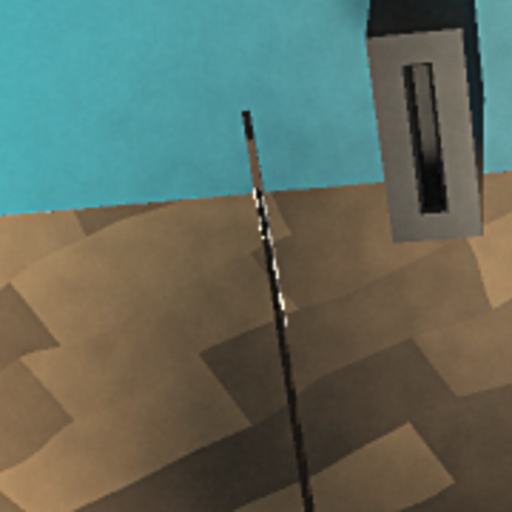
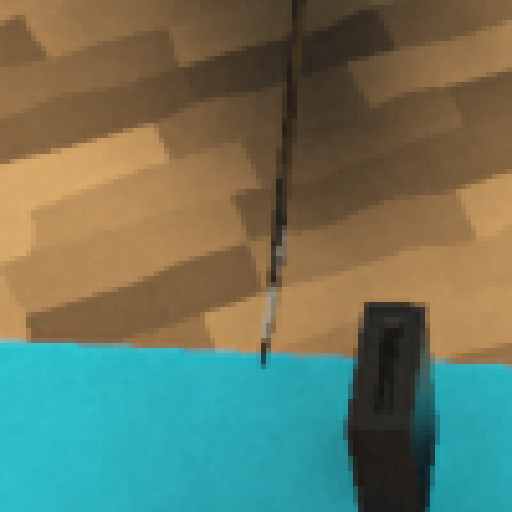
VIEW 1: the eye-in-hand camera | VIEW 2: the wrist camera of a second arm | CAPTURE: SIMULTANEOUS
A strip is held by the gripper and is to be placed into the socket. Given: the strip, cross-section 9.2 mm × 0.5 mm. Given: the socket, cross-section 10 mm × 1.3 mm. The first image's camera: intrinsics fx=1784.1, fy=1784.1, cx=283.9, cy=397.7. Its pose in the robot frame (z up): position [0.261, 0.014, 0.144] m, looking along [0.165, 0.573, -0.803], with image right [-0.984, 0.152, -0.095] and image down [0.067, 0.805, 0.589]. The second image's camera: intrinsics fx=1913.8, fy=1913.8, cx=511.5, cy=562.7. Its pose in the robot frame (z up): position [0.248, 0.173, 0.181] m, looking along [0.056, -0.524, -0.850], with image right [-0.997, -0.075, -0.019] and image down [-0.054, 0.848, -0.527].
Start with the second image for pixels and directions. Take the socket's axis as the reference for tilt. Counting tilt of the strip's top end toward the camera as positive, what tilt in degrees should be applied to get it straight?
-2°
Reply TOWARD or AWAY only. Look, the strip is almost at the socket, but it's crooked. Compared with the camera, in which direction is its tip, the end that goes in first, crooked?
AWAY
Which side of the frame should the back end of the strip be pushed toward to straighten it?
Left
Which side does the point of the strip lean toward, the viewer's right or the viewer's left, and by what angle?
The viewer's left, 10°
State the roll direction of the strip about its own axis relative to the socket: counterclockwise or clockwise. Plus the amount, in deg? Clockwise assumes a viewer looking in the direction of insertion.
0 degrees
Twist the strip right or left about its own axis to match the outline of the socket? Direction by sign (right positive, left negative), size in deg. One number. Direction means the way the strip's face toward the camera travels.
0
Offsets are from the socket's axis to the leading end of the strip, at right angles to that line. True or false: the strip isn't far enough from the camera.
False
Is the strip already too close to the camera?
No
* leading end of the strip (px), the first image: (257, 177)
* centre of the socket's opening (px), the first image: (425, 140)
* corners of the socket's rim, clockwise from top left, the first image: (407, 69), (427, 67), (443, 208), (424, 209)
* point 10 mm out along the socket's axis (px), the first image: (420, 221)
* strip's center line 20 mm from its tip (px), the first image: (285, 353)
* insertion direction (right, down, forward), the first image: [0.09, -0.59, 0.80]
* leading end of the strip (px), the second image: (270, 326)
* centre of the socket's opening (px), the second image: (386, 364)
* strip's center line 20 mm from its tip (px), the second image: (284, 173)
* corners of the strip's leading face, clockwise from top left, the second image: (275, 286), (280, 286), (266, 367), (260, 366)
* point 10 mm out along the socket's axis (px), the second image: (378, 293)
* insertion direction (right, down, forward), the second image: [0.02, 0.53, 0.85]
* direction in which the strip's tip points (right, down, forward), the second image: [-0.16, 0.51, 0.84]
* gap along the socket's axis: 0.0041 m
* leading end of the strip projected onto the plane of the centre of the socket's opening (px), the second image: (276, 354)
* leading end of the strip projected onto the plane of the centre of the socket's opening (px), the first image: (264, 146)
